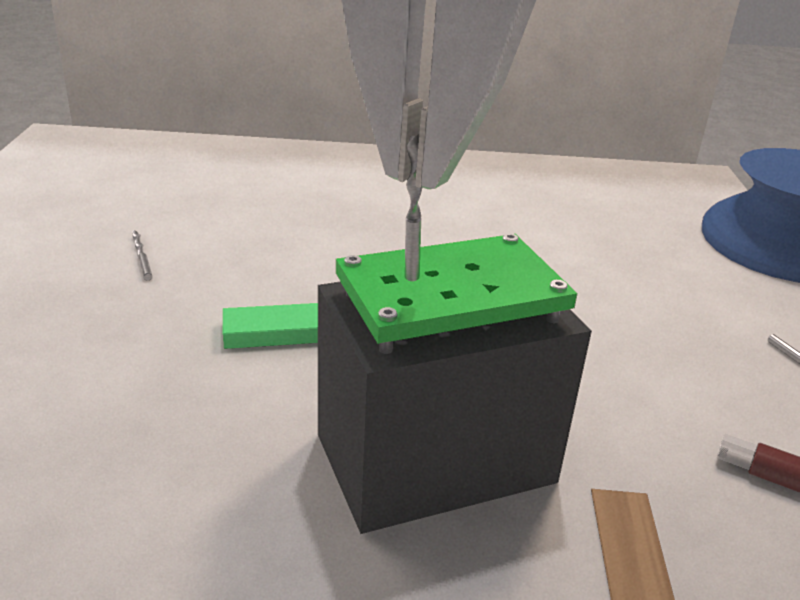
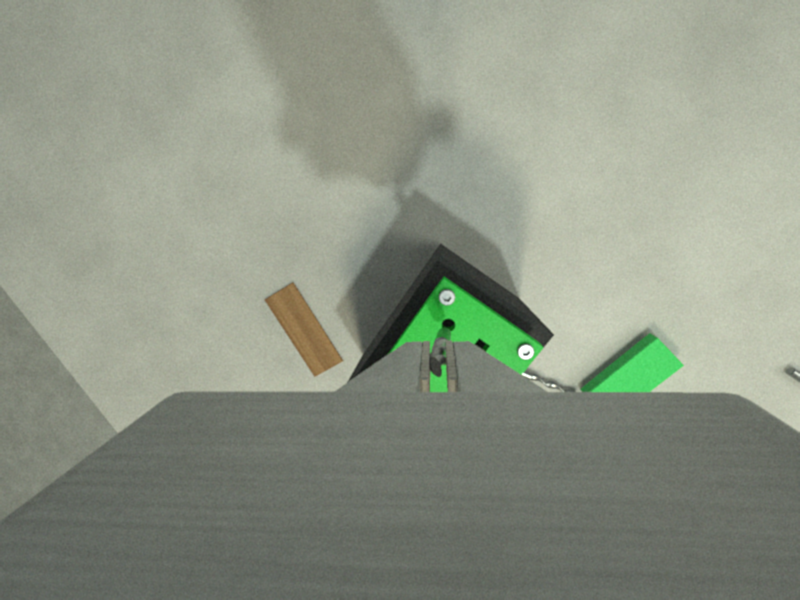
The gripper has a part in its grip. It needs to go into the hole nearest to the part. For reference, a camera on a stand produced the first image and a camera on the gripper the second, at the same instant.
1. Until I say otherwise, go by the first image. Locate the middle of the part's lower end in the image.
(412, 277)

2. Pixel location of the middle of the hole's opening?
(405, 301)

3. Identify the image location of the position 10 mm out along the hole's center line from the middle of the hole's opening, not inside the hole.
(406, 278)

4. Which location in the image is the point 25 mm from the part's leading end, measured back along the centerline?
(413, 221)

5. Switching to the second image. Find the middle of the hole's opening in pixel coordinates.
(448, 325)

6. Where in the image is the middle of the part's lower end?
(444, 334)

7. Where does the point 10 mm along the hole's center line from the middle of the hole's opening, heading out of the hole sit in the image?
(448, 331)

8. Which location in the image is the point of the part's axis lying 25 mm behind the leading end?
(441, 344)

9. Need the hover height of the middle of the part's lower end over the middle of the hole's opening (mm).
11

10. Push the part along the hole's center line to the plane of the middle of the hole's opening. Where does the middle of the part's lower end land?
(444, 327)

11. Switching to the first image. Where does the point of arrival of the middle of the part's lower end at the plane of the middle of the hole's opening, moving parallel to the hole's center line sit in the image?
(410, 302)

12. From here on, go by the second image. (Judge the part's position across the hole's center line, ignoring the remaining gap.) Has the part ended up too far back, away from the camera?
Yes

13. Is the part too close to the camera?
No.

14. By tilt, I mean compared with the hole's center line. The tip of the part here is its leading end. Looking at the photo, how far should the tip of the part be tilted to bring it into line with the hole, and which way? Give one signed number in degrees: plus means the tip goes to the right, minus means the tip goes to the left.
-2.0°

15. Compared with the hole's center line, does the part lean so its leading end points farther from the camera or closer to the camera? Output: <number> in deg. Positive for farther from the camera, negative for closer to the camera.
8.5

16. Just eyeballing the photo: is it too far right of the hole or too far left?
It's too far left.

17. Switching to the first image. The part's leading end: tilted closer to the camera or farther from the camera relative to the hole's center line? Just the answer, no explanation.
farther

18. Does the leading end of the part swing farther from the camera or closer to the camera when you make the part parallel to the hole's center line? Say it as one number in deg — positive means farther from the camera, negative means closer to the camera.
-8.4
